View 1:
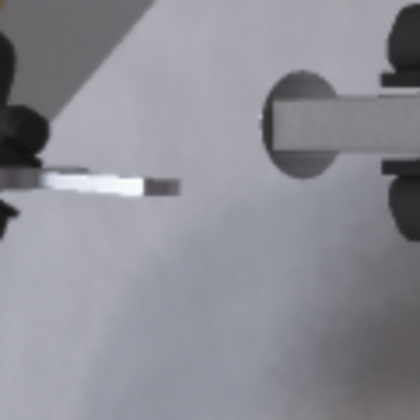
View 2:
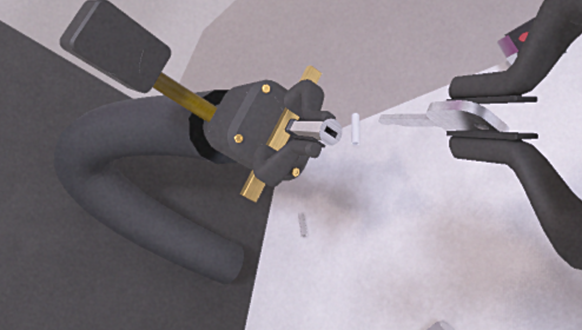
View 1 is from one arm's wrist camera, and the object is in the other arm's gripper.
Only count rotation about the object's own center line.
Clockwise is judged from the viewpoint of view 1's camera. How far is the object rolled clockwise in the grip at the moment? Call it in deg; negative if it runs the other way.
-29.5
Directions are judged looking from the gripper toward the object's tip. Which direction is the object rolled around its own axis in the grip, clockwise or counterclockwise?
Clockwise
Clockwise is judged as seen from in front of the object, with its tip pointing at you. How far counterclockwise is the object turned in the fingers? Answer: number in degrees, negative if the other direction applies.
29.5
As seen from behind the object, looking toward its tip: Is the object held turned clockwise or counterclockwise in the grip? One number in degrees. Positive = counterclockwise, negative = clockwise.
-29.5
